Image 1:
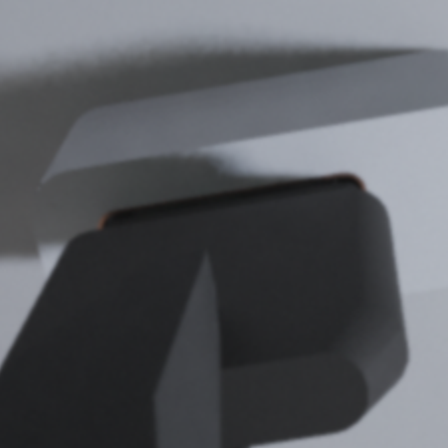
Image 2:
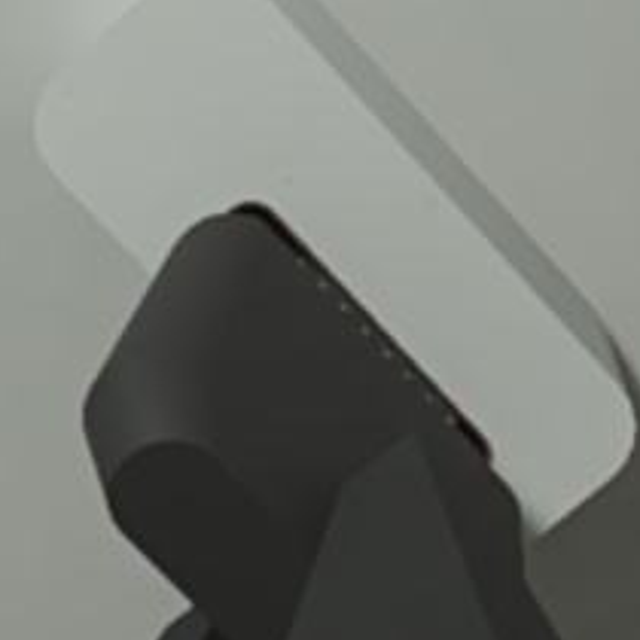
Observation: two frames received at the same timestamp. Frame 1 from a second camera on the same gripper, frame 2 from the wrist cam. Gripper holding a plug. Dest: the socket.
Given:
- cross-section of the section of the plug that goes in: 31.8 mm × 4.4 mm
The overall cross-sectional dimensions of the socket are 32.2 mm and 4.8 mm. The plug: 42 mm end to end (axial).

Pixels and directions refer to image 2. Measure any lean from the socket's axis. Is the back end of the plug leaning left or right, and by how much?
Left, 2°
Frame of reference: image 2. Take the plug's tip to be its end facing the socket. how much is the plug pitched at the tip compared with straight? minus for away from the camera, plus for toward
+2°
